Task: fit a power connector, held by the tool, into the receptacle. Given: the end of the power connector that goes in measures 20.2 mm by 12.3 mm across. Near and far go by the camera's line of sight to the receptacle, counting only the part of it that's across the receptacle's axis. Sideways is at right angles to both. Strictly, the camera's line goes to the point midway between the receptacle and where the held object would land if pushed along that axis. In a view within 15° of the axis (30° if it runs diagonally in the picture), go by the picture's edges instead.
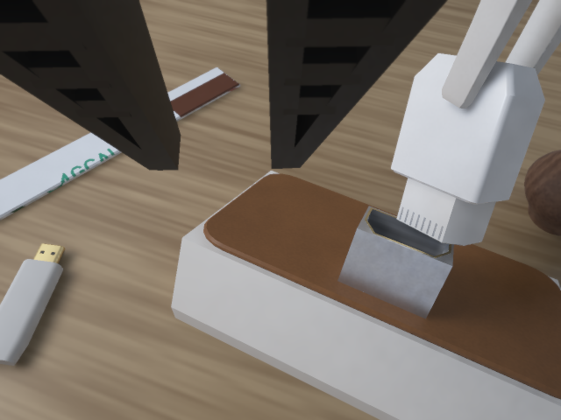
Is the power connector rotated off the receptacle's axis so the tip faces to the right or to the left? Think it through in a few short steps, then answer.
Tip at x=433, y=228
30 mm back along its center line: x=468, y=112
If it were straight, that would be at x=484, y=117
The difference has a component of 16.4 px to the left
At about 4.6 px/mm, that's 16.4 / 4.6 = 3.6 mm
Its rear end leans asin(3.6 / 30) = 7° that way, so its tip points to the right
Answer: right
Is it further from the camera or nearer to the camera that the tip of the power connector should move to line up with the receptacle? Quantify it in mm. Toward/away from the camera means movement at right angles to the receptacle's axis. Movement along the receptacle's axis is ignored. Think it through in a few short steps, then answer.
Tip at x=433, y=228, receptacle at x=407, y=233
Gap along the axis ≈ 1.6 mm
Pushed straight in, it lands at x=430, y=233
Its miss has a component of 8.9 px further from the camera
Scale that way ≈ 1.62 px/mm
Offset = 8.9 / 1.62 = 5.5 mm
Answer: nearer, 5.5 mm
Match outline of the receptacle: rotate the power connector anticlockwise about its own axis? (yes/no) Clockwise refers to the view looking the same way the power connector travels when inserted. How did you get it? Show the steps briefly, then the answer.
Across its tip, its midline runs from x=402, y=213 to x=467, y=245
Matched to the receptacle, that would run from x=393, y=217 to x=474, y=239
So it's rolled about 35° clockwise
Answer: yes
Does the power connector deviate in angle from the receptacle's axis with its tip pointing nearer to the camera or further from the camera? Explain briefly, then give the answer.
Tip at x=433, y=228
30 mm back along its center line: x=468, y=112
If it were straight, that would be at x=484, y=117
The difference has a component of 1.7 px further from the camera
At about 0.72 px/mm, that's 1.7 / 0.72 = 2.4 mm
Its rear end leans asin(2.4 / 30) = 5° that way, so its tip points nearer to the camera
Answer: nearer
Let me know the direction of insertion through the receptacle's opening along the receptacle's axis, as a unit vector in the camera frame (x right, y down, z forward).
[-0.23, 0.86, 0.45]
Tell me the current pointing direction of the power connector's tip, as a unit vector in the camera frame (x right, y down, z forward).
[-0.16, 0.93, 0.34]
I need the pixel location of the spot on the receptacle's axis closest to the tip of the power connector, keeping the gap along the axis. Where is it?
x=409, y=228
